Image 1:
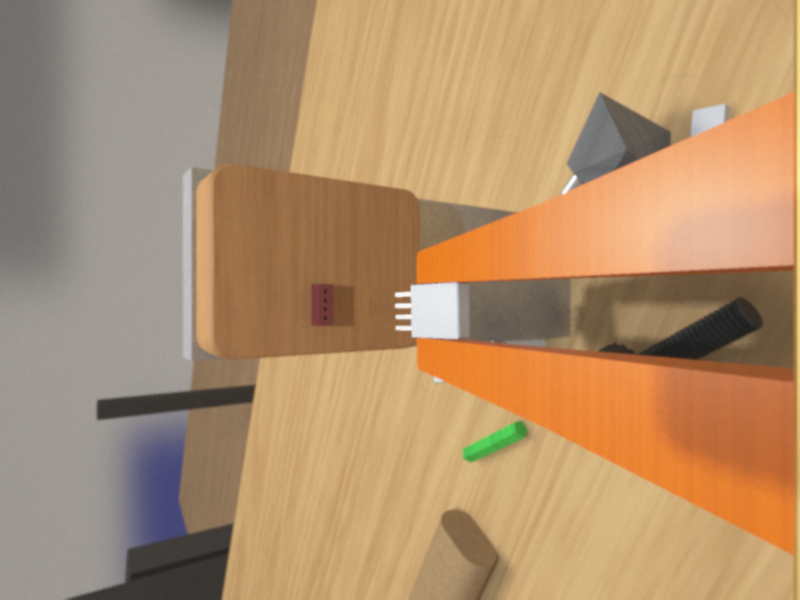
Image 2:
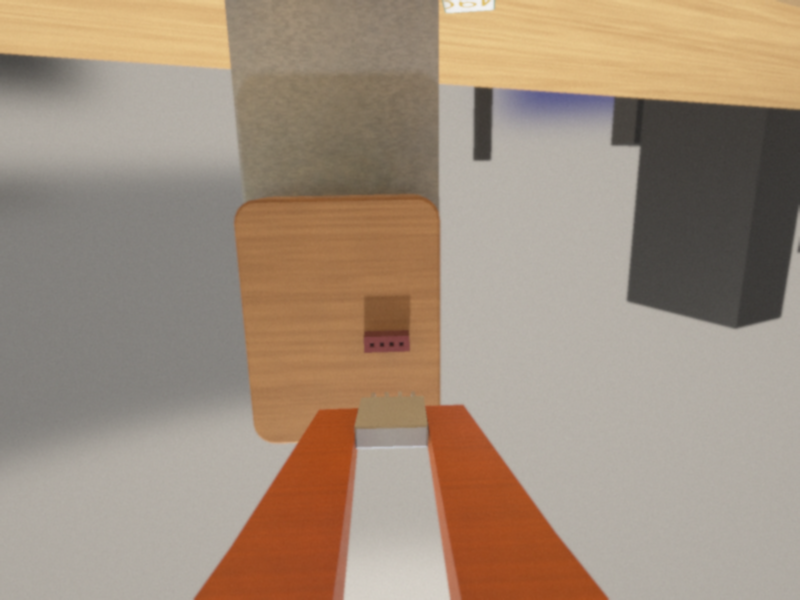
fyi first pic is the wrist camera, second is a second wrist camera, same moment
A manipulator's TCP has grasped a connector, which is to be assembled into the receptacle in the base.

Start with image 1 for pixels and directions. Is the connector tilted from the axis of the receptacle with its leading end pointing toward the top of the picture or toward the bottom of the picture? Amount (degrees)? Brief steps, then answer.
Leading end at (397, 311)
20 mm back along its center line: (460, 310)
If it were straight, that would be at (452, 313)
The difference has a component of 3.1 px toward the top of the picture
At about 5.0 px/mm, that's 3.1 / 5.0 = 0.6 mm
Its back end leans asin(0.6 / 20) = 2° that way, so its leading end points toward the bottom of the picture
Final answer: down, 2°
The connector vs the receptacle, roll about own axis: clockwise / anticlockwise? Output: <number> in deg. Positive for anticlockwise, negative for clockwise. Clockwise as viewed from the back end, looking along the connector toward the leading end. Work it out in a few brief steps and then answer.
Across its leading end, its midline runs from (396, 293) to (397, 329)
Matched to the receptacle, that would run from (396, 293) to (397, 329)
So it's rolled about 0°
Final answer: 0
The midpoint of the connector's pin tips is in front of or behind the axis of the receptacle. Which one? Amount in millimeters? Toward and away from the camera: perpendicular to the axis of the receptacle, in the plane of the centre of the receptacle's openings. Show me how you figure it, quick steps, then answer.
Image 1: leading end at (397, 311), receptacle at (326, 304)
Image 2: leading end at (393, 393), receptacle at (386, 344)
Let g be the gap along the axis, d the offset away from image 1's camera, and s the offset downward in image 1
s ≈ 1.1 mm
In image 1 it looks 16.2 mm out along the axis: 0.43 g + 0.9 d - 0.01 s = 16.2
In image 2 it looks 9.5 mm out along the axis: 0.32 g - 0.95 d + 0.01 s = 9.5
Solving: g = 34.4 mm, d = 1.6 mm
Final answer: behind, 1.6 mm
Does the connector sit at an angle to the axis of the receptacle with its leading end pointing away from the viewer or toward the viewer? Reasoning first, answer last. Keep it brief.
If it were straight, the connector would be seen about 33° from end-on
It's seen about 40° from end-on
Its back end leans 40 - 33 = 7° away from the viewer, so its leading end points toward the viewer
Final answer: toward
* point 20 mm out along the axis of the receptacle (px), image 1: (360, 305)
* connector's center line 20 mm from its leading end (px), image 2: (391, 434)
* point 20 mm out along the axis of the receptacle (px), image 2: (387, 373)
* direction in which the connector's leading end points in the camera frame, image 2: [-0.01, -0.13, 0.99]
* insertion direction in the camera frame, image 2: [-0.04, -0.24, 0.97]
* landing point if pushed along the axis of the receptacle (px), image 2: (391, 338)
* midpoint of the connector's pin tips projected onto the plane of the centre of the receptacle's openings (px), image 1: (331, 309)
